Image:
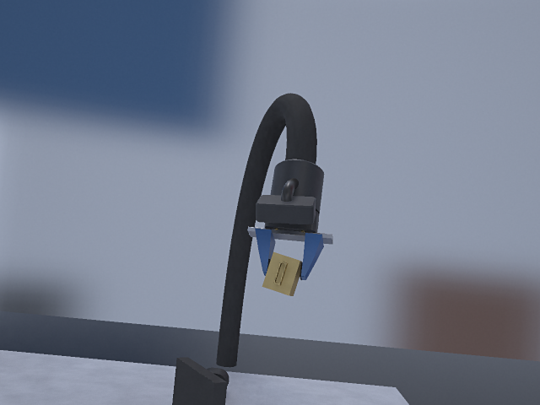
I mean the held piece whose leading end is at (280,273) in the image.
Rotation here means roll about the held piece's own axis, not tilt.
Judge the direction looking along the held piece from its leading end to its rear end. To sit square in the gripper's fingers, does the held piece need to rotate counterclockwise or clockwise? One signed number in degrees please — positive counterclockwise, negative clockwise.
12
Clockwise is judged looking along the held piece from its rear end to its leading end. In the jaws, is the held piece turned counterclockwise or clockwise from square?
Counterclockwise
